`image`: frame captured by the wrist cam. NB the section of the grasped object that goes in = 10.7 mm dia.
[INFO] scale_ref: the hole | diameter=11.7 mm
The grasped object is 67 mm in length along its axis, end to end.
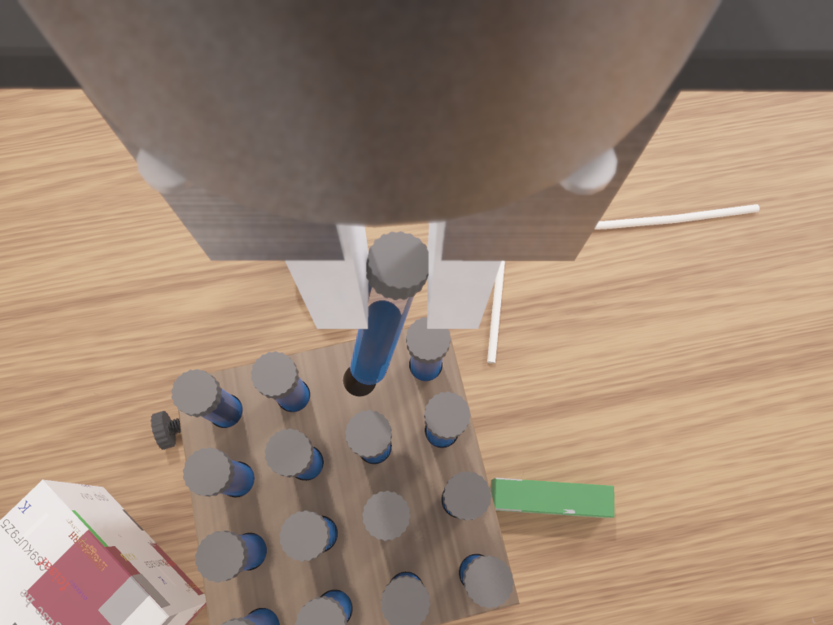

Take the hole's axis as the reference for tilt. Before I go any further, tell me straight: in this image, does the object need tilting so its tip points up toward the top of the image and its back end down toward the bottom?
Yes

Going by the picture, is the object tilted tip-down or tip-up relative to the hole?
tip-down

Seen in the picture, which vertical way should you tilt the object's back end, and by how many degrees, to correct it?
Down, 8°

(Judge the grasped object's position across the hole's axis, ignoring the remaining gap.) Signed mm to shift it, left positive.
5 mm

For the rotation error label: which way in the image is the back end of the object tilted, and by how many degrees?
Right, 8°

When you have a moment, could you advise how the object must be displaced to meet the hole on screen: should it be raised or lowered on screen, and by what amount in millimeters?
Raised, 4 mm
